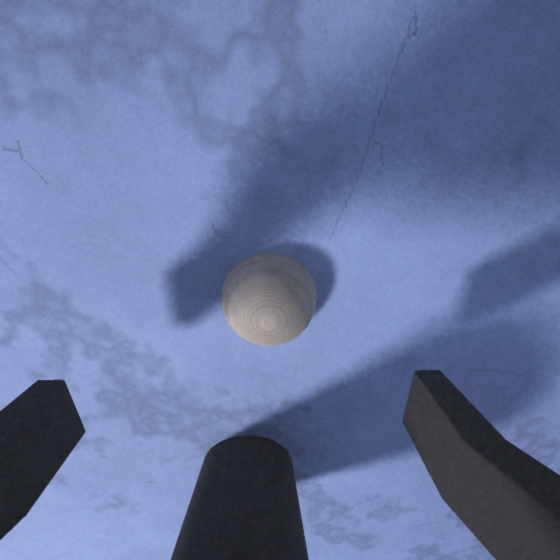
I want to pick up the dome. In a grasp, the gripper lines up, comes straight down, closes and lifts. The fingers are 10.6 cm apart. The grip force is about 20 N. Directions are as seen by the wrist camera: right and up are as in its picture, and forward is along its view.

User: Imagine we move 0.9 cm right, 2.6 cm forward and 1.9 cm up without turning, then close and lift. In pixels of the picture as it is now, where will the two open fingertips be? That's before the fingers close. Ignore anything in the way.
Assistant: (145, 332) and (398, 326)

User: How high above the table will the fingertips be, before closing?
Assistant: 0.2 cm

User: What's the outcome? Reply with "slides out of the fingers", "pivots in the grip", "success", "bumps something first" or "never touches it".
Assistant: success

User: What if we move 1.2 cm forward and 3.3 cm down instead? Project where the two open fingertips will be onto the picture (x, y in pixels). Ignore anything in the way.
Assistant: (101, 482) and (391, 472)

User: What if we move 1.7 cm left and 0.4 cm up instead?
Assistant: (22, 395) and (355, 386)

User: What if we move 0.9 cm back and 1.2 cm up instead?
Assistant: (50, 380) and (423, 371)

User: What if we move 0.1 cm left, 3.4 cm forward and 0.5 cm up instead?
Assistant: (132, 359) and (369, 353)
